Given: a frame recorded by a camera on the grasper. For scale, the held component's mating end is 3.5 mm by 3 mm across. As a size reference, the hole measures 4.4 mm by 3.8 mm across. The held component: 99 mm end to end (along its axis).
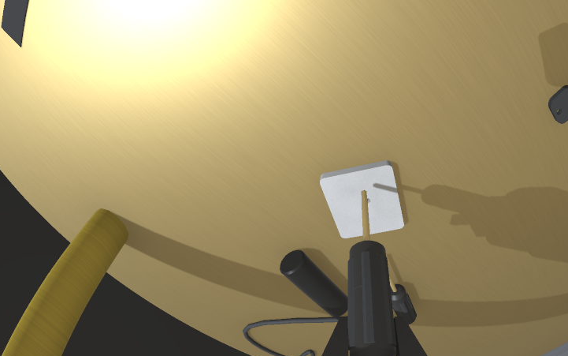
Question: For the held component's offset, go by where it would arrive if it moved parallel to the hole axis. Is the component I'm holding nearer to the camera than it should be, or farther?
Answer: It's nearer than it should be.
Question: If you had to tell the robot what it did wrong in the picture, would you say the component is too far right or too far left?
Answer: I'd say it's too far left.
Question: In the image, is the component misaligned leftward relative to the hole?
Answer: Yes
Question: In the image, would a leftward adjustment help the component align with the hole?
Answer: No
